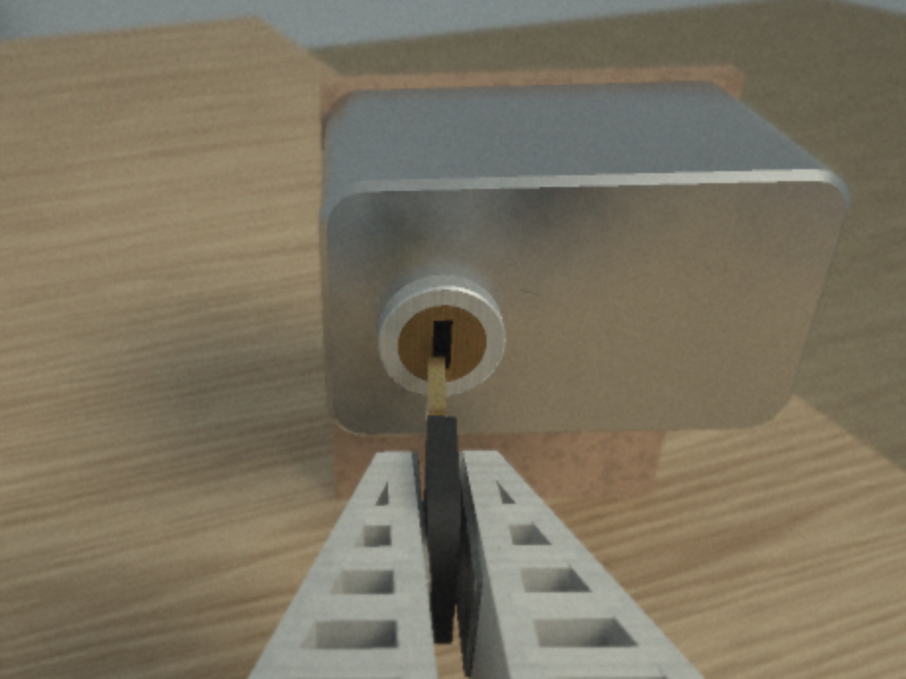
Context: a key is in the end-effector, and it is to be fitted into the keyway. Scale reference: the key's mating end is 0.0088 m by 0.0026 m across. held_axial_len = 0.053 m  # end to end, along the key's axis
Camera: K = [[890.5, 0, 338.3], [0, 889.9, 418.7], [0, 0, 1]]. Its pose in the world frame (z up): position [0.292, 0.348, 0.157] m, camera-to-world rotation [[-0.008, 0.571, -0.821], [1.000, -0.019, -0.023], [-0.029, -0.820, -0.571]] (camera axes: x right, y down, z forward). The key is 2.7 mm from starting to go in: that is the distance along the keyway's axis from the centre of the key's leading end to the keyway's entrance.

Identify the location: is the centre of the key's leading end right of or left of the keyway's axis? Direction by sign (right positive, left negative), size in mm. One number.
-1.6
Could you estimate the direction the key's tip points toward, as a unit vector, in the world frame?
[-1.00, 0.07, -0.04]
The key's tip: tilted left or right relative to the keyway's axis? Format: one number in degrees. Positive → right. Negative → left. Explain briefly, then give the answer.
Tip at [435, 367]
50 mm back along its center line: [439, 572]
If it were straight, that would be at [469, 586]
The difference has a component of 26.8 px left
At about 8.45 px/mm, that's 26.8 / 8.45 = 3.2 mm
Its tail end leans asin(3.2 / 50) = 4° that way, so its tip points right
Answer: 4
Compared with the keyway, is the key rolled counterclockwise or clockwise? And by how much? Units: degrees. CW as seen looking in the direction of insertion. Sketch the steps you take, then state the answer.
Across its tip, its midline runs from [427, 367] to [443, 367]
Matched to the keyway, that would run from [427, 367] to [443, 367]
So it's rolled about 0°
Answer: 0 degrees
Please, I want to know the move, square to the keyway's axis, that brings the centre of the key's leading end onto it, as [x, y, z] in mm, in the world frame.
[0.0, 1.2, 2.7]
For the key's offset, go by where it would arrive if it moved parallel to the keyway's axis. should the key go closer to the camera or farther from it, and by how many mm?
closer to the camera, 2.5 mm
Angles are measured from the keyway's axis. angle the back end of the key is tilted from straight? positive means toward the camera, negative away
+3°
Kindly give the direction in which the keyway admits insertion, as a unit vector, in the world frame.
[-1.00, 0.00, 0.00]
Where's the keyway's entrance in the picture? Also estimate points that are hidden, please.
[441, 344]
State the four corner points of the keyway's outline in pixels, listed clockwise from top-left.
[433, 320], [452, 319], [450, 368], [431, 369]
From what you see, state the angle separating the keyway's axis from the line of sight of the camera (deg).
31 degrees
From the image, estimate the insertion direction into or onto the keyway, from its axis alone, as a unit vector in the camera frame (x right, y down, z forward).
[0.01, -0.57, 0.82]
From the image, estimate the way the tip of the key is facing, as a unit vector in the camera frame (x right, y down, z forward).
[0.08, -0.53, 0.84]
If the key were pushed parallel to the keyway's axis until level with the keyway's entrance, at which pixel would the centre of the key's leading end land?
[434, 359]
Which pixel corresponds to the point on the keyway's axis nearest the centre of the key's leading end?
[443, 353]
